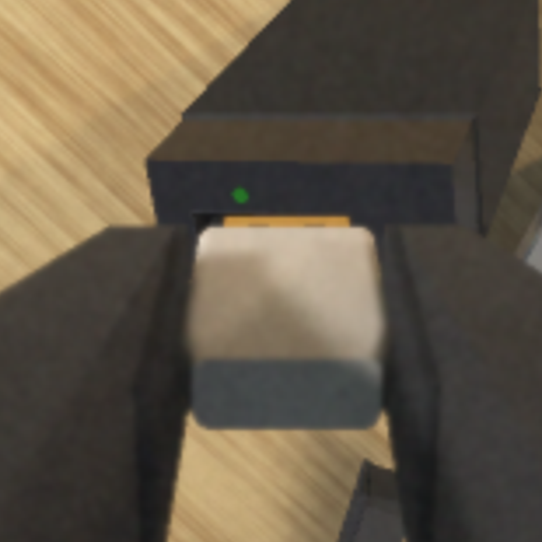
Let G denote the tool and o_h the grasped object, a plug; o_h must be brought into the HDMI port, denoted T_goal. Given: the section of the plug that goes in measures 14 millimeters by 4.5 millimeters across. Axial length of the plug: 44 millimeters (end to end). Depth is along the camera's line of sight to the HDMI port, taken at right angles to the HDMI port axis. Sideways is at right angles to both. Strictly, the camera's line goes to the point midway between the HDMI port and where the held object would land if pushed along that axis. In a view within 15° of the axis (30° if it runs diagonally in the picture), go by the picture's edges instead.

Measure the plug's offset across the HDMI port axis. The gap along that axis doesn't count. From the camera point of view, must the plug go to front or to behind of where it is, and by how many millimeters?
To behind, 15.2 mm
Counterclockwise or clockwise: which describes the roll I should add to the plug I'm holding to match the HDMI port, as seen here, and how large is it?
Counterclockwise, 6°.
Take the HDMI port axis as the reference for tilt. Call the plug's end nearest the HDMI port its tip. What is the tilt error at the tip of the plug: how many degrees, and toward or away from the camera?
18° away from the camera
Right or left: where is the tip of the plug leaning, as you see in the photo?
left
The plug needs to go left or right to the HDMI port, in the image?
Left
